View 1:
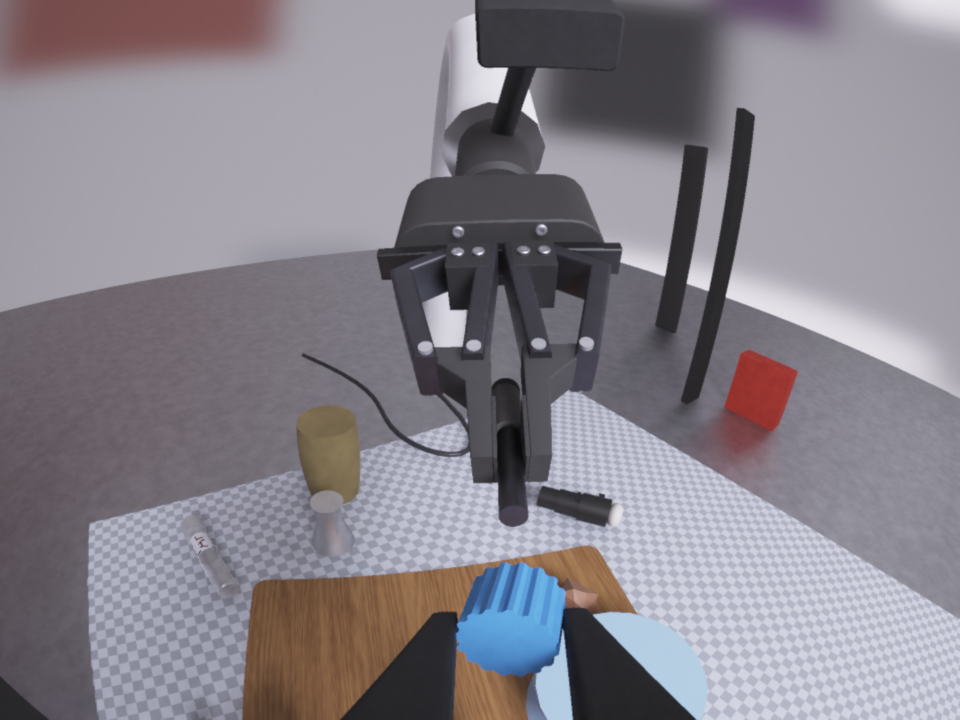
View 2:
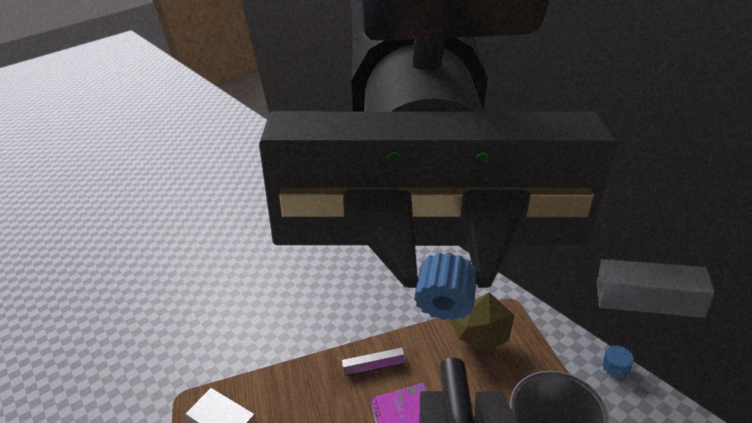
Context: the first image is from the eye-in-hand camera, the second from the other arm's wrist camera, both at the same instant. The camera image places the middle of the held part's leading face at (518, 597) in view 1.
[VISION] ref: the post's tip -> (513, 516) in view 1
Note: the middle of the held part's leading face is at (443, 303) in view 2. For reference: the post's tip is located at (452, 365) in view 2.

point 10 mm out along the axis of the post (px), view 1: (515, 546)
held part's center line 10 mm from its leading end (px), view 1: (509, 632)
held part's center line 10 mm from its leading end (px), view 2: (447, 279)
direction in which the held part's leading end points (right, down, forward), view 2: [-0.21, 0.71, -0.67]
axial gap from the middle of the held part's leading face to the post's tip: 24.9 mm
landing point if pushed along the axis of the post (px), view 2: (452, 365)
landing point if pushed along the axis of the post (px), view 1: (513, 516)
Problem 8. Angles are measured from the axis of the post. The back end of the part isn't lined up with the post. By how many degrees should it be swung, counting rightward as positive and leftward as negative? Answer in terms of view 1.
+12°
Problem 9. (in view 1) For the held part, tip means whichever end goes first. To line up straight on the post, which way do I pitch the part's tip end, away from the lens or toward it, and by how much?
Toward the lens, 11°
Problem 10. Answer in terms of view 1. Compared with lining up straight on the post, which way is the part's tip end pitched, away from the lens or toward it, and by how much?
Away from the lens, 11°
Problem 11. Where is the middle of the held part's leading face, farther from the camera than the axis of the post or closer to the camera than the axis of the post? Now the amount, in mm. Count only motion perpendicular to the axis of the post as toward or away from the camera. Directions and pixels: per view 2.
0.1 mm closer
